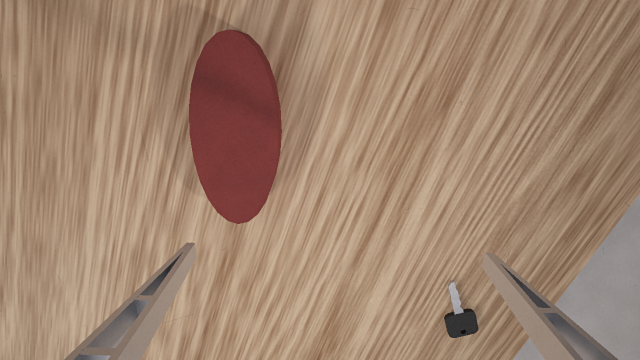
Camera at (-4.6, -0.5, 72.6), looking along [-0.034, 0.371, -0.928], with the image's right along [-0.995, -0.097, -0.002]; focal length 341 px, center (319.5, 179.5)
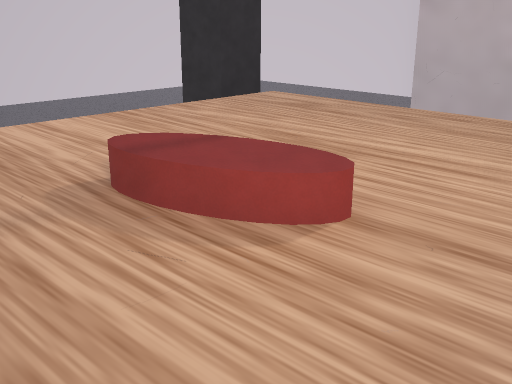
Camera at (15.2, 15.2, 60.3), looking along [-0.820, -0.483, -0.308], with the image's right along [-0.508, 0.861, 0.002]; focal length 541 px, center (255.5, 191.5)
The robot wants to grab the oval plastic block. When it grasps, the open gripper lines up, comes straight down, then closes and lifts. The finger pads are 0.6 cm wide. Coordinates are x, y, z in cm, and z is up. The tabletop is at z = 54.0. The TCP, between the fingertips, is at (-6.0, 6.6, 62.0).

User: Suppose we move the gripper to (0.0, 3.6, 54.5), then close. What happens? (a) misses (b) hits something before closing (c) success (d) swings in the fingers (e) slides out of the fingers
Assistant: c

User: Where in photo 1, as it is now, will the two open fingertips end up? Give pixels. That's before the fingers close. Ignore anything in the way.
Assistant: (128, 112) and (326, 120)

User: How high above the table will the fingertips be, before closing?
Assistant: 0.5 cm

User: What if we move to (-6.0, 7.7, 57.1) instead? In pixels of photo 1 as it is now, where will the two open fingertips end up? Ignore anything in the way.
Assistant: (229, 213) and (434, 220)

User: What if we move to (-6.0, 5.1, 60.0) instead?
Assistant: (211, 188) and (471, 197)

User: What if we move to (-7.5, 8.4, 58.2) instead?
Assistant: (255, 238) and (469, 245)

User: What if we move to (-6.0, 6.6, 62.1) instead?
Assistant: (195, 251) and (484, 261)

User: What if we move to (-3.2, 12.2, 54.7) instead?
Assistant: (194, 256) and (363, 261)

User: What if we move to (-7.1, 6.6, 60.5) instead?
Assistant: (236, 230) and (493, 238)

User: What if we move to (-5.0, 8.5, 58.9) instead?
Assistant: (198, 245) and (421, 252)

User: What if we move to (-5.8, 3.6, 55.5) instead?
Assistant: (232, 126) and (439, 133)
